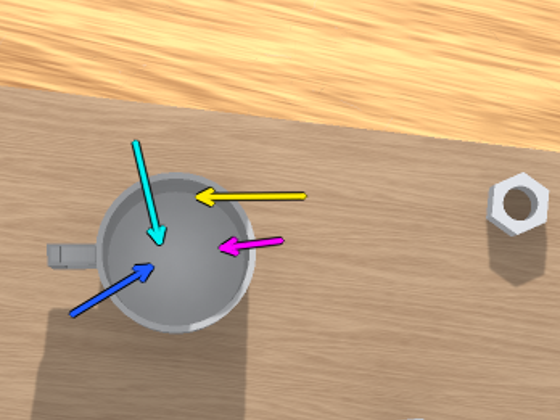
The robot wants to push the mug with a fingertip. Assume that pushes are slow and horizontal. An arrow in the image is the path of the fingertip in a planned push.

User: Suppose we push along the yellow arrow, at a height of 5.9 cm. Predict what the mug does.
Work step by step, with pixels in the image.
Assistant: The push goes from [303, 196] to [198, 197].
In the image, it goes mostly left.
The center of mass is at [166, 257]. Projected to the push's height, it's at [165, 253].
The push's line passes above the center of mass.
Pushing left, above the center of mass, turns it counterclockwise.
Answer: It slides, and turns counterclockwise by about 20° (seen from above).
